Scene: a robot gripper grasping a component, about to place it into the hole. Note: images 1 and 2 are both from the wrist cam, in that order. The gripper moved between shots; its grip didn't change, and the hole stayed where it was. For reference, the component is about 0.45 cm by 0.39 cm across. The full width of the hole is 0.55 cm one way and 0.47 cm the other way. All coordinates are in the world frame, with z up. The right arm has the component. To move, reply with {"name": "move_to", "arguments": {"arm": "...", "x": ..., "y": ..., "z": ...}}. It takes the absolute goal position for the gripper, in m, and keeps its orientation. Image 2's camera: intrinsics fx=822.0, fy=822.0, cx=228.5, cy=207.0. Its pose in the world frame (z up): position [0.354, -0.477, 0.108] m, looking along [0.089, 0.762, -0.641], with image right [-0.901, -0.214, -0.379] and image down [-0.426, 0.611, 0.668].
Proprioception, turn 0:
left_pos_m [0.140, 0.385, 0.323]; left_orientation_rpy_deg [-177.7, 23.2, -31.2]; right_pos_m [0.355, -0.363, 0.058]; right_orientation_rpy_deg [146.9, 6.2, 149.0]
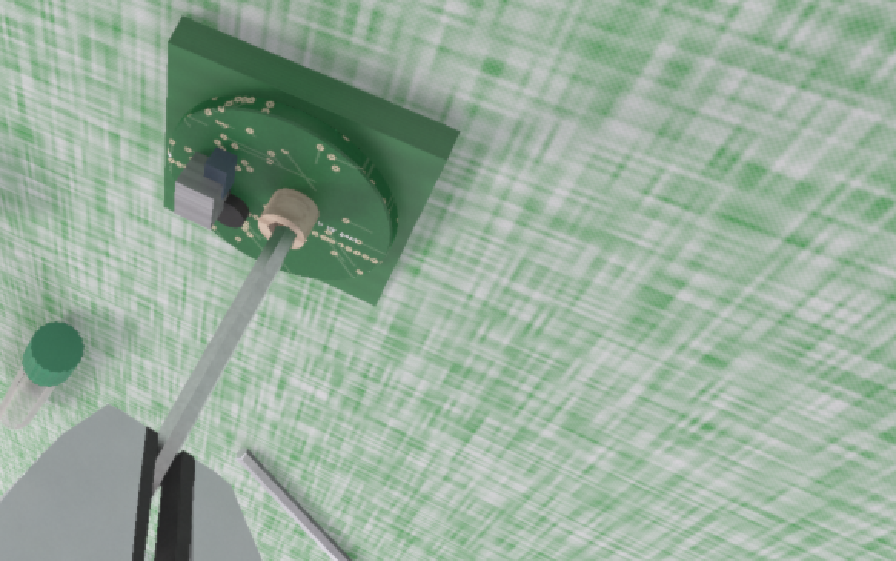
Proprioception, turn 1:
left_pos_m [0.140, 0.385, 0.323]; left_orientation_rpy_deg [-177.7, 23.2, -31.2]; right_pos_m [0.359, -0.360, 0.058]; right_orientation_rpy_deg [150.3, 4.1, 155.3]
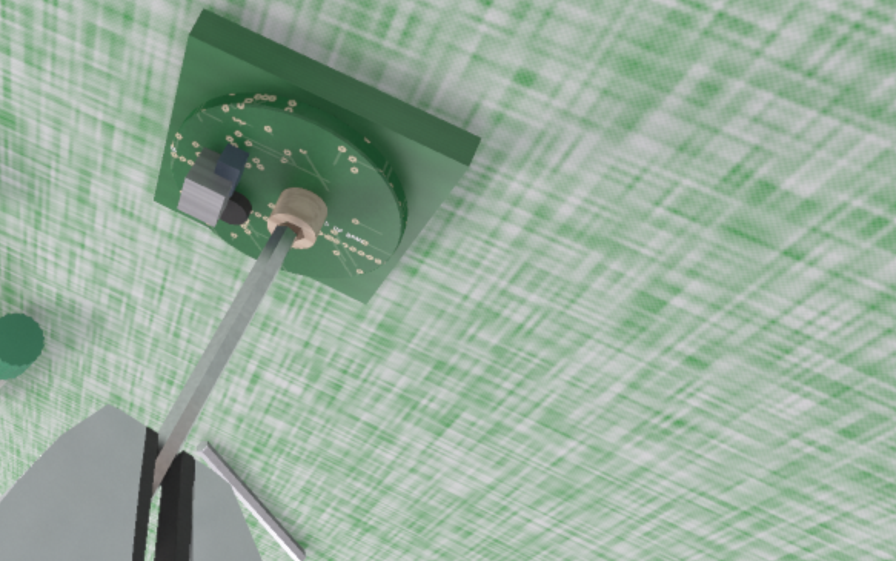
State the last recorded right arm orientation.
[150.3, 4.1, 155.3]
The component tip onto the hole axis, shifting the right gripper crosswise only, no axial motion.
{"name": "move_to", "arguments": {"arm": "right", "x": 0.358, "y": -0.359, "z": 0.058}}
